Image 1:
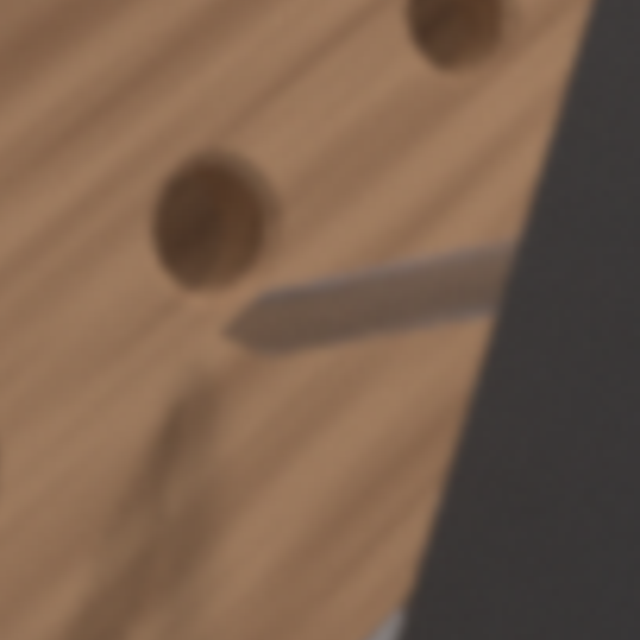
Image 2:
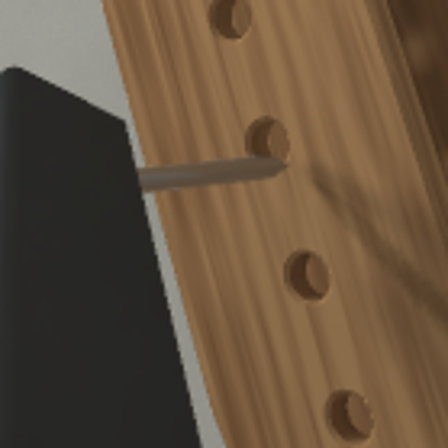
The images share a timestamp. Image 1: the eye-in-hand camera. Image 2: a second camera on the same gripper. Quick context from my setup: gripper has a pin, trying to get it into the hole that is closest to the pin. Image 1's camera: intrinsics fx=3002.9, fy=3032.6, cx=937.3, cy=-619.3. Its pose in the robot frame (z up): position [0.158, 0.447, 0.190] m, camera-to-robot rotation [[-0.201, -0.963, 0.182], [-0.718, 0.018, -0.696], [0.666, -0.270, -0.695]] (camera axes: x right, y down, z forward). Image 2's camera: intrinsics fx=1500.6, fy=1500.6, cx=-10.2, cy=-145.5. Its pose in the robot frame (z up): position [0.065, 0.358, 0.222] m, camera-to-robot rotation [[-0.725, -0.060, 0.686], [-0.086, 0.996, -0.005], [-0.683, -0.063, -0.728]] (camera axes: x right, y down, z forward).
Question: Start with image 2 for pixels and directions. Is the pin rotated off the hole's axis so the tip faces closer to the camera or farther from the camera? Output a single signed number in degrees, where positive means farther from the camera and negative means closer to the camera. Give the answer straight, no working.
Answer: -2.0
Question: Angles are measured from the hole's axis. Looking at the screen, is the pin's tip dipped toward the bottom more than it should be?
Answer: Yes
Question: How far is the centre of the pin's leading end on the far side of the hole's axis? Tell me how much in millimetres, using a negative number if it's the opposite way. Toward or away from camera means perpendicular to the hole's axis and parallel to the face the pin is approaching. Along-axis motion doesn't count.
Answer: -3.2
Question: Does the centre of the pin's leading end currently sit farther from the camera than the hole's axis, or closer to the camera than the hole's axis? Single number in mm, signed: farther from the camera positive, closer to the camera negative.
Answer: -3.2
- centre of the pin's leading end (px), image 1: (223,332)
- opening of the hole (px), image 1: (215,228)
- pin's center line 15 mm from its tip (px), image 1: (441,289)
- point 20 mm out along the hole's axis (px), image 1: (502,183)
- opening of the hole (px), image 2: (267,144)
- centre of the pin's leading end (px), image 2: (287,165)
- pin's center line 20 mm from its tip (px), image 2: (169,177)
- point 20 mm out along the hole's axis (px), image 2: (157,160)
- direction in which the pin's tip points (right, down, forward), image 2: [0.71, 0.08, 0.70]
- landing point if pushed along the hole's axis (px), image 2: (296,163)
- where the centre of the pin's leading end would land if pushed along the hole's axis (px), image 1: (200,335)
